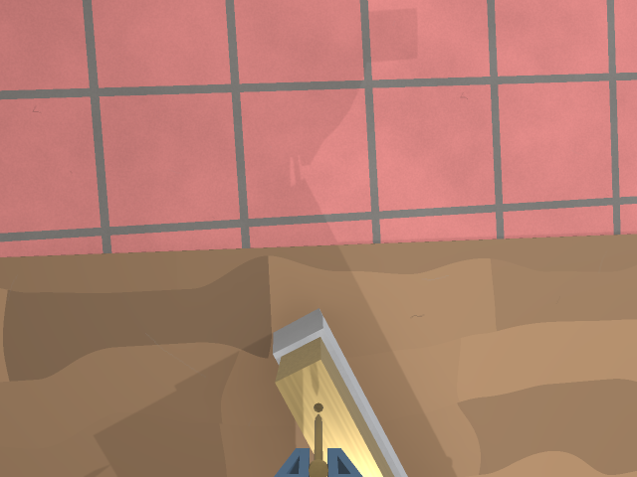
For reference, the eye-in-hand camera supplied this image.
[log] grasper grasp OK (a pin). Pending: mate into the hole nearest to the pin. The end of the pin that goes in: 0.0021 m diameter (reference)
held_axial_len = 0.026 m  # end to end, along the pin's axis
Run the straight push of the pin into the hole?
Yes. It's lined up and straight, so guide it straight in.
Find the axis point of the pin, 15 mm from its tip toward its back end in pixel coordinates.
[318, 443]
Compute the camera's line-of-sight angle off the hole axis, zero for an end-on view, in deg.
26.6
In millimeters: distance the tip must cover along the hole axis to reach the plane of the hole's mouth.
3.8 mm
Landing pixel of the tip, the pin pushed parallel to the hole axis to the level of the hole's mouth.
[318, 407]
